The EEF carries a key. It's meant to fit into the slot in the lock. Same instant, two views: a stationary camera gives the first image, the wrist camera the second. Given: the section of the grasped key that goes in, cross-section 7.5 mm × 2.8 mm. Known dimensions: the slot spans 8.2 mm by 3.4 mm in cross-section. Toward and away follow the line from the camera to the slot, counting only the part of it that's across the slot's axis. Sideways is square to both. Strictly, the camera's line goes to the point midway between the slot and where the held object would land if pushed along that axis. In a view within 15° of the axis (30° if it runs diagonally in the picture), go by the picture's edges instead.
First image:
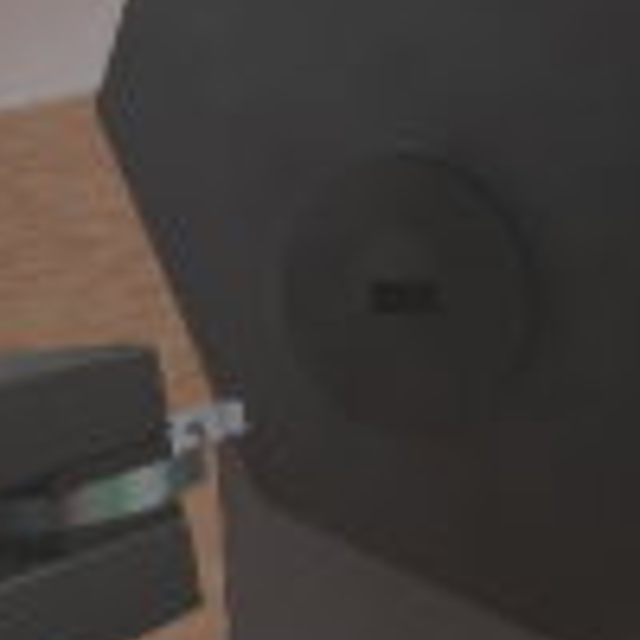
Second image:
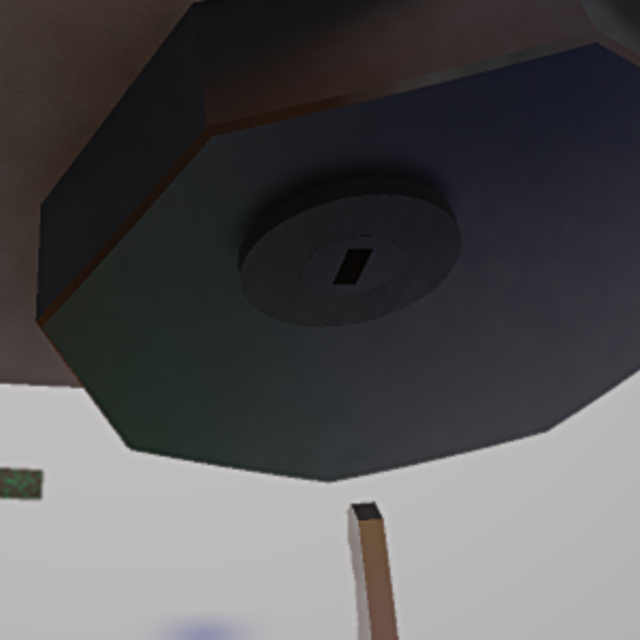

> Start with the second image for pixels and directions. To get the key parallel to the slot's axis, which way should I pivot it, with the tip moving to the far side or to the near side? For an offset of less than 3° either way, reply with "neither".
neither
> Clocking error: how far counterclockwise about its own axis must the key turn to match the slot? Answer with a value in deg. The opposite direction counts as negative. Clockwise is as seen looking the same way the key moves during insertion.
-7
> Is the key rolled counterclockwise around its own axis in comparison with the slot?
yes
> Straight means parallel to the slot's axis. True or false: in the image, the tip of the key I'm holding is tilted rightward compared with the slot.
True
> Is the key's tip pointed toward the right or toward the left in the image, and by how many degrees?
Toward the right, 2°
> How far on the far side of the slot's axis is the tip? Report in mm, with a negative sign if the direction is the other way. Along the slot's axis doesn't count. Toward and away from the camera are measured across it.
-3
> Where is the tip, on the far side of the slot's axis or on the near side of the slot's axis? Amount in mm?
3 mm to the near side
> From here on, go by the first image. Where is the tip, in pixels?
[233, 412]
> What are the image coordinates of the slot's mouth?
[404, 298]
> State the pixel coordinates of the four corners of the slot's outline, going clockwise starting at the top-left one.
[369, 282], [436, 282], [438, 314], [371, 314]
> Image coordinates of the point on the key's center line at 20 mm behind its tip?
[136, 458]
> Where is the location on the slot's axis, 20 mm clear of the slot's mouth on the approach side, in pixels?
[311, 334]
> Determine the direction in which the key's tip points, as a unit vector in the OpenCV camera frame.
[0.34, -0.03, 0.94]
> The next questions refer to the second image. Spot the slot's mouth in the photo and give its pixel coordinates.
[352, 266]
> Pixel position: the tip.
[361, 506]
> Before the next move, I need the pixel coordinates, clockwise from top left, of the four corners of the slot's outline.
[348, 248], [373, 248], [355, 284], [332, 284]
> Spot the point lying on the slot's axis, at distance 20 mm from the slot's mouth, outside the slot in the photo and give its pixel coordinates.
[379, 398]
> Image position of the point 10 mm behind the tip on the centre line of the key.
[371, 589]
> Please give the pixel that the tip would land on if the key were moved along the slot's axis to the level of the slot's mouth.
[318, 261]
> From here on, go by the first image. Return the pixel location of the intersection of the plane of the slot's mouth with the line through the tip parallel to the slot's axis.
[397, 345]
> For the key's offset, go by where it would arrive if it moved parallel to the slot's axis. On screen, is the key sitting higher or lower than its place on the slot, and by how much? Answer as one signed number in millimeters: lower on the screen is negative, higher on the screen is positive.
-4 mm
